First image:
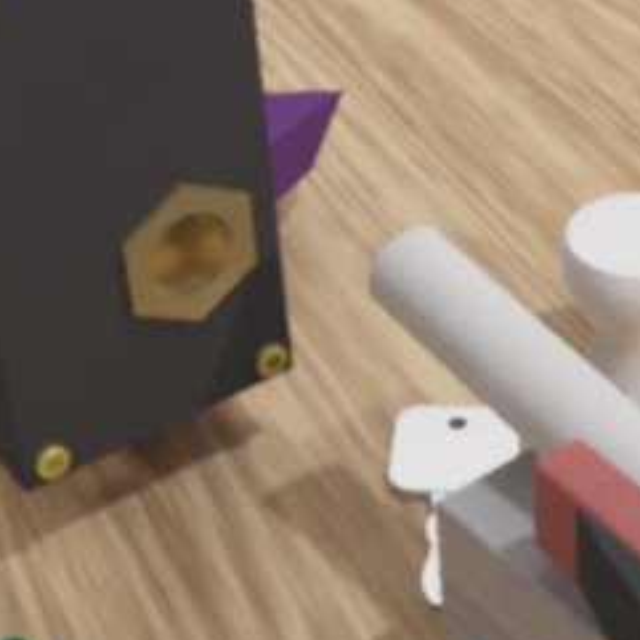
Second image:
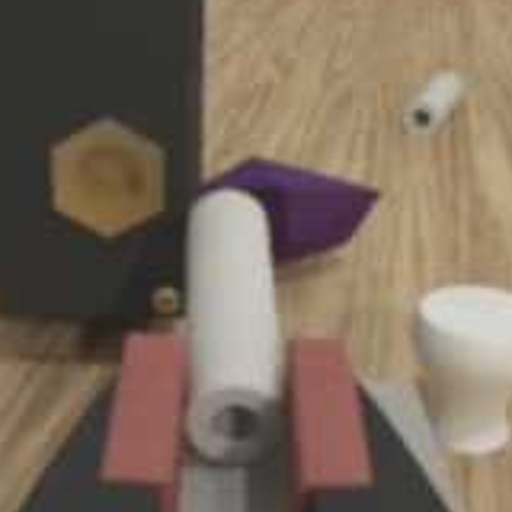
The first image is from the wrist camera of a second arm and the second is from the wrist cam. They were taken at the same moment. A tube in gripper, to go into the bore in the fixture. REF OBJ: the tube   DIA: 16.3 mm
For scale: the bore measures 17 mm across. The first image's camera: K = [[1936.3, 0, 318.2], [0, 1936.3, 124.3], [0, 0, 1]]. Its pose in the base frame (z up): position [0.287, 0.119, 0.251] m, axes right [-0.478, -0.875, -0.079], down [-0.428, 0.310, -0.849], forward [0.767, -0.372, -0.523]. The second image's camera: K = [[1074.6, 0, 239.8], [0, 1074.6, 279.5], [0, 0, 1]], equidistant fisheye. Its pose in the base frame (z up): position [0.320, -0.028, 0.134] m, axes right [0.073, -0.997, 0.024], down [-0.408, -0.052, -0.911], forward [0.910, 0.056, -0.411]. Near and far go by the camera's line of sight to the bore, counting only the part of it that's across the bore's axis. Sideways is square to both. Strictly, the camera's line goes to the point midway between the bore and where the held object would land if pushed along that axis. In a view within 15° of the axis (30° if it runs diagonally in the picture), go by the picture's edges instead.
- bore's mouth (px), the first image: (191, 254)
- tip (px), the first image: (405, 266)
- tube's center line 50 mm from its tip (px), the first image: (596, 439)
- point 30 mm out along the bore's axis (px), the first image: (280, 336)
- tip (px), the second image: (227, 225)
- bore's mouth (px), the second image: (107, 179)
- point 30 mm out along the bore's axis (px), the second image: (91, 226)
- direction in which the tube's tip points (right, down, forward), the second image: [-0.03, -0.52, 0.85]
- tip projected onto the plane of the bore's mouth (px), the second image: (228, 184)
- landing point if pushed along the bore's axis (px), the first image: (323, 201)
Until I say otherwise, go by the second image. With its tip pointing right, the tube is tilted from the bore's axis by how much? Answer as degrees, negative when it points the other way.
-3.0
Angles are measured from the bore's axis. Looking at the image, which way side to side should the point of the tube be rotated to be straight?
Right
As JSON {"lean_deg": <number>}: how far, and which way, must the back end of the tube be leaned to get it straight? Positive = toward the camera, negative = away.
{"lean_deg": 6.9}
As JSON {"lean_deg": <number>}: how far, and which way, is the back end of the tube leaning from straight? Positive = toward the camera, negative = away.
{"lean_deg": -6.9}
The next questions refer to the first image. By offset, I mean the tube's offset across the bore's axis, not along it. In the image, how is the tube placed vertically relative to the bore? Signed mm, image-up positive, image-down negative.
+22.8 mm
